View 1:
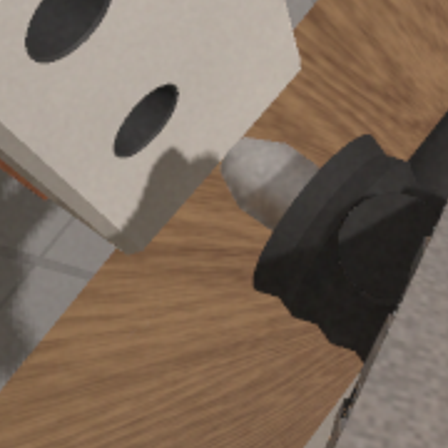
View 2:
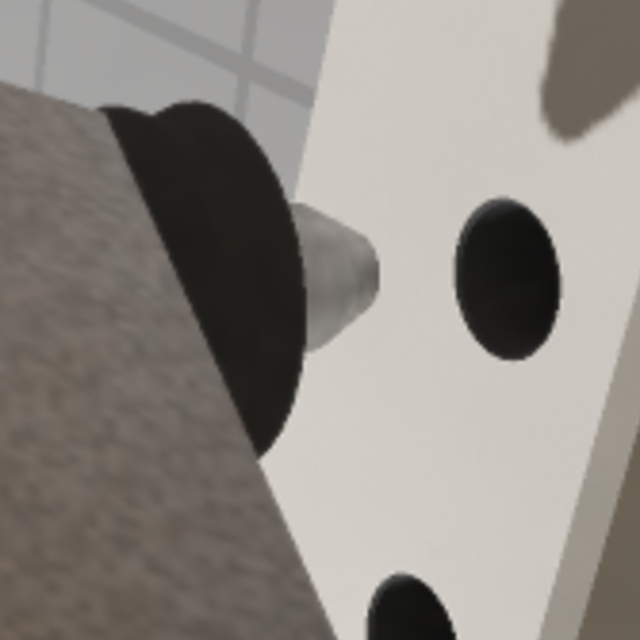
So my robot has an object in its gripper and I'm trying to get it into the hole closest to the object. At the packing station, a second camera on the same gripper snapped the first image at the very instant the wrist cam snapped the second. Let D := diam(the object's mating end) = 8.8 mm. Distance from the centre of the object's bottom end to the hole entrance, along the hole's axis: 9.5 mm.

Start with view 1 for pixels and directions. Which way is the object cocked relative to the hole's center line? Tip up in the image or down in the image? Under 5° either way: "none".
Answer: none
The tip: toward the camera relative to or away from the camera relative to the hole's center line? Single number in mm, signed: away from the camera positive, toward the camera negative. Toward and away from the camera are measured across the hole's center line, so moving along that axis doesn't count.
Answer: 0.4
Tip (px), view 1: (234, 155)
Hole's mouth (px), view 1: (146, 121)
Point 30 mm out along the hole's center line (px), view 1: (371, 285)
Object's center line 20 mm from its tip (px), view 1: (383, 261)
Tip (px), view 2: (355, 271)
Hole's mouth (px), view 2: (505, 279)
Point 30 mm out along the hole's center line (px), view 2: (75, 325)
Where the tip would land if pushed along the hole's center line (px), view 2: (479, 259)
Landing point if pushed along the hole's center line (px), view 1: (163, 103)
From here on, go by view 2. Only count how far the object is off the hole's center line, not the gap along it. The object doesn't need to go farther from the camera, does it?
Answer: No, it doesn't.
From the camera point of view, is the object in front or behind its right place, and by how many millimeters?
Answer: Behind, 2.3 mm
